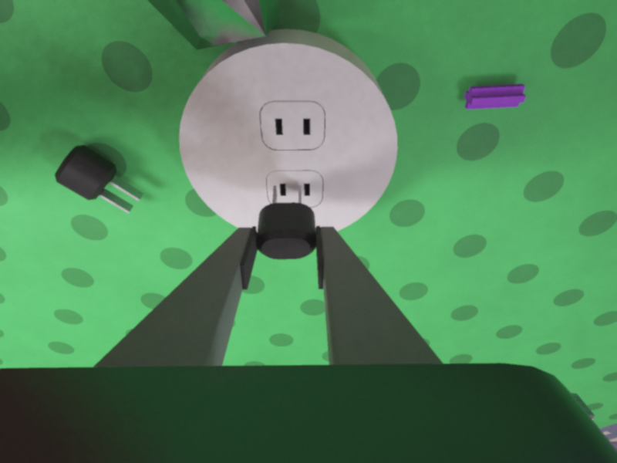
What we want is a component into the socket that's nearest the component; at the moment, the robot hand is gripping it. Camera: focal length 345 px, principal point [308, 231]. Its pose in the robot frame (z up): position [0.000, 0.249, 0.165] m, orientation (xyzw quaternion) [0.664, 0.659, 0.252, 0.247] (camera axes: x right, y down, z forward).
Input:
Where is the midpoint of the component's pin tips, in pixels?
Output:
[287, 189]
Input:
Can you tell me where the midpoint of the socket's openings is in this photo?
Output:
[295, 189]
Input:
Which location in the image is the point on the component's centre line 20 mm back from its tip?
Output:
[286, 216]
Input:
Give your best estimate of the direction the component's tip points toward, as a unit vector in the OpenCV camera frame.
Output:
[-0.03, -0.72, 0.69]
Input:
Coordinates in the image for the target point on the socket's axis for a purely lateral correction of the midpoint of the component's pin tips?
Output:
[294, 191]
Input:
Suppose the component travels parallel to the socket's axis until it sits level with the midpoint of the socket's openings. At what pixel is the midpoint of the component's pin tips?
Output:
[287, 187]
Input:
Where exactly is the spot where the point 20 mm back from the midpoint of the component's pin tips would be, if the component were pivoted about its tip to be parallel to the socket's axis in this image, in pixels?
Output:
[286, 213]
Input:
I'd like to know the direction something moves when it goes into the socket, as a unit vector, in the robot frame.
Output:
[0.00, 0.00, -1.00]
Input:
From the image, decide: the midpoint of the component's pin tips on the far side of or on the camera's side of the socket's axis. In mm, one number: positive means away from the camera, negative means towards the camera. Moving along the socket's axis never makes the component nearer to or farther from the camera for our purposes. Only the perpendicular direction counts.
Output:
-1.0
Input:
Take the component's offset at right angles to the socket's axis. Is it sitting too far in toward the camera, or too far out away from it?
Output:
Too far in toward the camera
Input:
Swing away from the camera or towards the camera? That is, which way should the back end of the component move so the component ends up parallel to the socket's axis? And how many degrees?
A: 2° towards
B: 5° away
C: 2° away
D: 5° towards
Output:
D
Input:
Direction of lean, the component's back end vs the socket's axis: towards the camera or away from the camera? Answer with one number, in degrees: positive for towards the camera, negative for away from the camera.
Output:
-5
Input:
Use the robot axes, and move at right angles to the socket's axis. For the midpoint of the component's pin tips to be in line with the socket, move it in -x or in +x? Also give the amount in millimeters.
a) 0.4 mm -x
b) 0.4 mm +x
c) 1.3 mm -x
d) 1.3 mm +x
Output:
d
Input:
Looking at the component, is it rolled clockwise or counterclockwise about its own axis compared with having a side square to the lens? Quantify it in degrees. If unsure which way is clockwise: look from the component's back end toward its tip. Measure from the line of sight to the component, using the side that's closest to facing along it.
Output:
4° counterclockwise
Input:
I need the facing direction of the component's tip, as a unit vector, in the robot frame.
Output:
[-0.08, -0.02, -1.00]
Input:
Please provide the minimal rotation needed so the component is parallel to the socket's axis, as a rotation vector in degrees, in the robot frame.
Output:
[1, -5, 0]
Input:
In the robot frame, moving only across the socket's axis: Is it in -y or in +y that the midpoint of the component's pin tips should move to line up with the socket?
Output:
+y
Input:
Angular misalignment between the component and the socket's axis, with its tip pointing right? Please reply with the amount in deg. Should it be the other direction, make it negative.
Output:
-1
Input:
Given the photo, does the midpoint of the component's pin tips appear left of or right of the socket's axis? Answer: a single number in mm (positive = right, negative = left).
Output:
-3.9
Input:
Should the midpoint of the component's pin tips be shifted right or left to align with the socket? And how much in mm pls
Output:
3.9 mm right
